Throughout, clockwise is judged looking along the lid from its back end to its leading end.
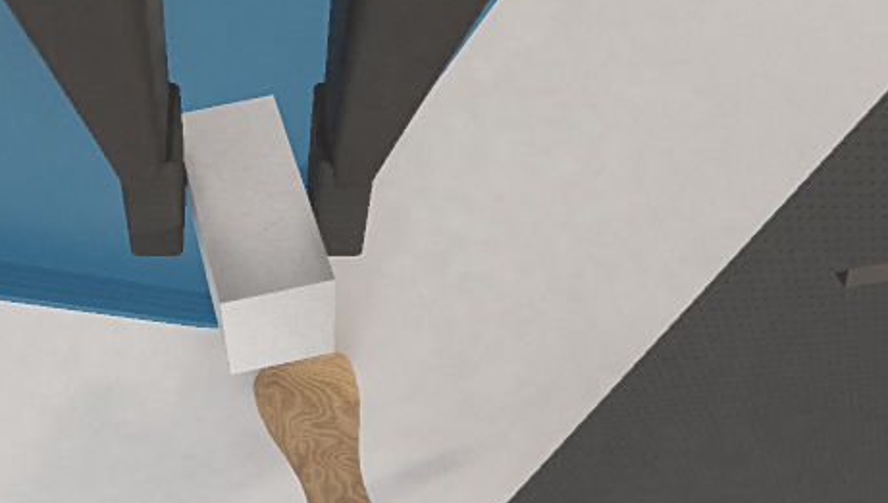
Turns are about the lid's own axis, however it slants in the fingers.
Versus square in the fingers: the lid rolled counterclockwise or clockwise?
Counterclockwise
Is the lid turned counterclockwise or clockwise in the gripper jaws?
Counterclockwise
